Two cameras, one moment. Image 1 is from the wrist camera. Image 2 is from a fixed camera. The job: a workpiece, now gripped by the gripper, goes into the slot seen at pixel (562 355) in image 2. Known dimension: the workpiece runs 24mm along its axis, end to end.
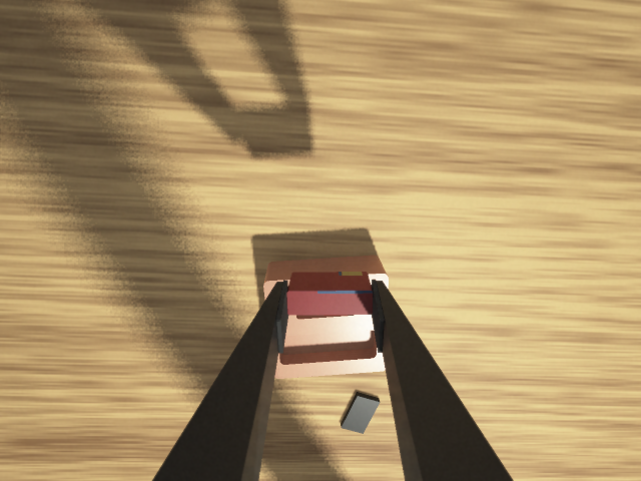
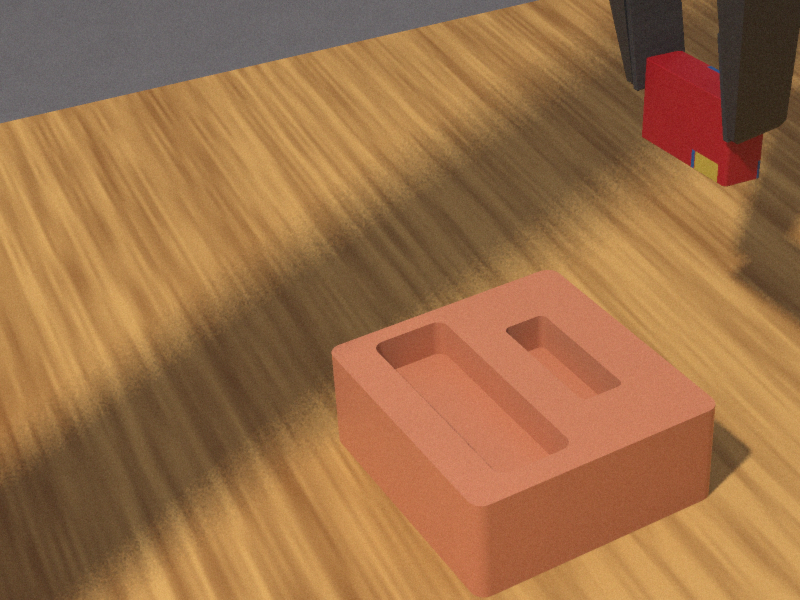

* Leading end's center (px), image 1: (329, 282)
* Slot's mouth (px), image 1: (325, 308)
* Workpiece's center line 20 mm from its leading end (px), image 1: (329, 299)
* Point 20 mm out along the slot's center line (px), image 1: (327, 324)
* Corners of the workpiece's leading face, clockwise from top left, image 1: (291, 272), (367, 271), (367, 293), (292, 294)
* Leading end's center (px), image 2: (698, 156)
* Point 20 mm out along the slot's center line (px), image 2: (562, 298)
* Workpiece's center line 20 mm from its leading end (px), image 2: (704, 89)
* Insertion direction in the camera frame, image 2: [0.05, 0.82, 0.56]
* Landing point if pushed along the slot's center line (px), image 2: (689, 308)
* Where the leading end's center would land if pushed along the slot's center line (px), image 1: (324, 247)
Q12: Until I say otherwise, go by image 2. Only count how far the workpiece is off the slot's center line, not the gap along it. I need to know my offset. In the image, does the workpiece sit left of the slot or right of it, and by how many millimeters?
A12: Right of it, 36 mm
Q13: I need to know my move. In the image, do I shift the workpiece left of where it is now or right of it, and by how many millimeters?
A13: Left of it, 36 mm
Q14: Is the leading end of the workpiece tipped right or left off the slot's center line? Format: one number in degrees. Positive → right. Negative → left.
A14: -1
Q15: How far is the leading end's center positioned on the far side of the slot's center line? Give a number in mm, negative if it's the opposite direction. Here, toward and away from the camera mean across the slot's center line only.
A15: 26
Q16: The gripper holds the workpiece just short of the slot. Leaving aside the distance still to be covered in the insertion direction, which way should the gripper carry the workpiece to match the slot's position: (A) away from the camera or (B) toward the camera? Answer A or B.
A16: B
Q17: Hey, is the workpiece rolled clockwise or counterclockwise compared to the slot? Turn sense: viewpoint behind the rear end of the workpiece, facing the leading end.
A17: Clockwise
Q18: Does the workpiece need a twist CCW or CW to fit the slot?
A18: It needs a 2° twist CCW.
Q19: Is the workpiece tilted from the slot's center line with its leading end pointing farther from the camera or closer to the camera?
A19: Closer
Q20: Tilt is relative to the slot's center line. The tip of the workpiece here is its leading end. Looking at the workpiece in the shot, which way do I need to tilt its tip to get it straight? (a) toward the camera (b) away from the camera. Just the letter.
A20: b
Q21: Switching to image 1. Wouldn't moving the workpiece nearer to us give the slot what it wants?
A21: No
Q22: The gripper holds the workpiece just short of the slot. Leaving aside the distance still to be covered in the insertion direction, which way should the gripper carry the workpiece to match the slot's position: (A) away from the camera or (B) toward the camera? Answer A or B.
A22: A
